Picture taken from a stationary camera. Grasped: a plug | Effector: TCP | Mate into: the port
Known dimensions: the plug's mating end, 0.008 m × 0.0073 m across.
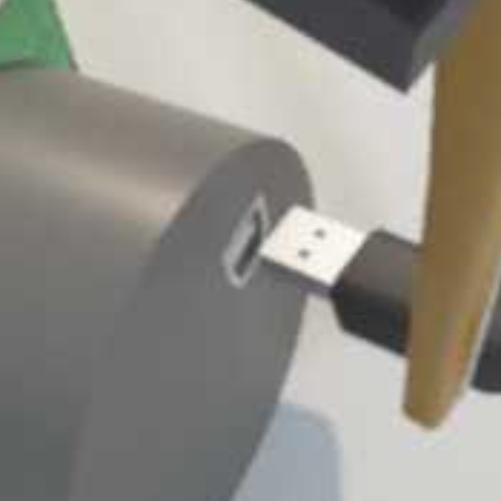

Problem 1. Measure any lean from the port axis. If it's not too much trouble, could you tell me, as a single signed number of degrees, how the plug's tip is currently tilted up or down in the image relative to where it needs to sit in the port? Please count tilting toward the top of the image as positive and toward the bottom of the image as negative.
+3.7°
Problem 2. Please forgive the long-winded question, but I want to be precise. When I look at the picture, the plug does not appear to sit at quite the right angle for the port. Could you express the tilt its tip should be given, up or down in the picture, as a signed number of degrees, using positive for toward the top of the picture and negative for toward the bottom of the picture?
-3.7°
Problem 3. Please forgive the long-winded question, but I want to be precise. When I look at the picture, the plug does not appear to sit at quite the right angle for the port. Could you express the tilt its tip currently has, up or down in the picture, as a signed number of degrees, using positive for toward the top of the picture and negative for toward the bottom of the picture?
+3.7°
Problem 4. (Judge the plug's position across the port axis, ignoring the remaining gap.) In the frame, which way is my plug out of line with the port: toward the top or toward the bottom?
top
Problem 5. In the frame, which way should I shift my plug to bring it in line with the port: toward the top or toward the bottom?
bottom
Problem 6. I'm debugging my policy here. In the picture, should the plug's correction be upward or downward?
Downward
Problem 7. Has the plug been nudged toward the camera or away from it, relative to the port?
Toward it
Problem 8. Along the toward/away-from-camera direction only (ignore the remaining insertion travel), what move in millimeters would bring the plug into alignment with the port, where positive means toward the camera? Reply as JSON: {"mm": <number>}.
{"mm": -3}
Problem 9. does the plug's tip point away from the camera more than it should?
yes
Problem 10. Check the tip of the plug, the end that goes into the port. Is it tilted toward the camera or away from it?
Away from it
